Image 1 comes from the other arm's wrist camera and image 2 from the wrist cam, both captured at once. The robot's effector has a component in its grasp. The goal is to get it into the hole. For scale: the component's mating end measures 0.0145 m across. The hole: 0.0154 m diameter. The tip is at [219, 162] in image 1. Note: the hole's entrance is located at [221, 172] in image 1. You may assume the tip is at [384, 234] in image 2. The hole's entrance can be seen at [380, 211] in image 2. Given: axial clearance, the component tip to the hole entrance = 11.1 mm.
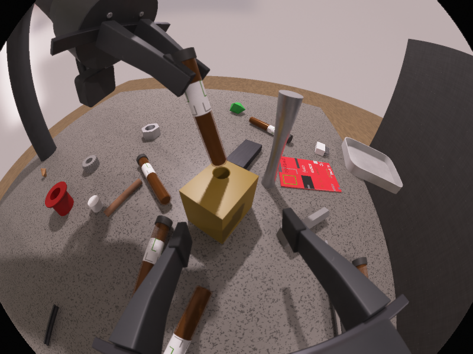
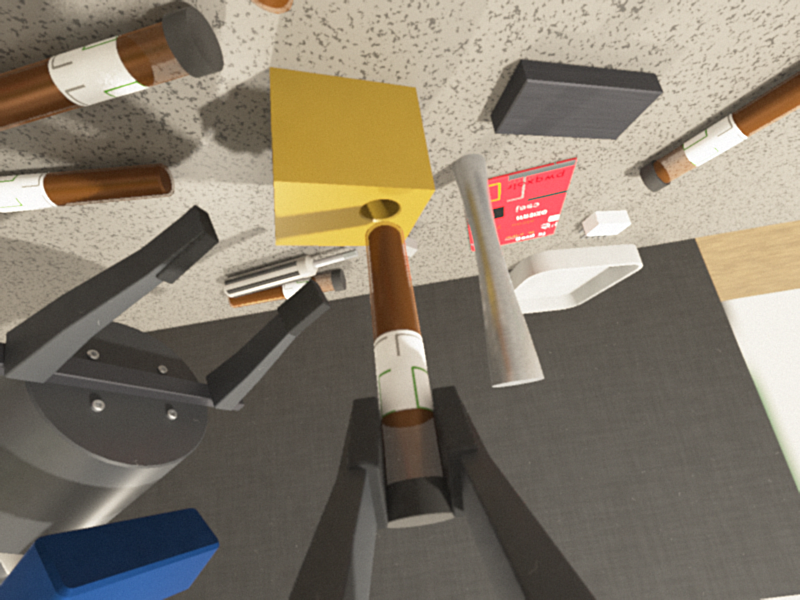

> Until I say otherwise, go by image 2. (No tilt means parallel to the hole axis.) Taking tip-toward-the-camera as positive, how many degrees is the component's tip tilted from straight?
-17.8 degrees

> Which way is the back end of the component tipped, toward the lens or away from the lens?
Toward the lens

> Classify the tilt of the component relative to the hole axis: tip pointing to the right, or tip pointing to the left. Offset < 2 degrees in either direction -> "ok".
ok

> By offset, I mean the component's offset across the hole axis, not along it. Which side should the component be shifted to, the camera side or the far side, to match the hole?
The far side, 1.7 mm.

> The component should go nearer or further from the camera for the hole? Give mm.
Further, 1.7 mm.
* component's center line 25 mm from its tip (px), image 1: [210, 137]
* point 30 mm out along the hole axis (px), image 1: [221, 145]
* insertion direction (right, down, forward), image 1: [-0.07, 0.71, 0.70]
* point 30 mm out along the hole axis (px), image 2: [390, 282]
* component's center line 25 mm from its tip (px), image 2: [390, 286]
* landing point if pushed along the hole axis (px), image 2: [380, 208]
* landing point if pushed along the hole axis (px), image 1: [219, 171]

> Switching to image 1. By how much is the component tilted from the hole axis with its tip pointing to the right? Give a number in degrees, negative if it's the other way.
+16.9
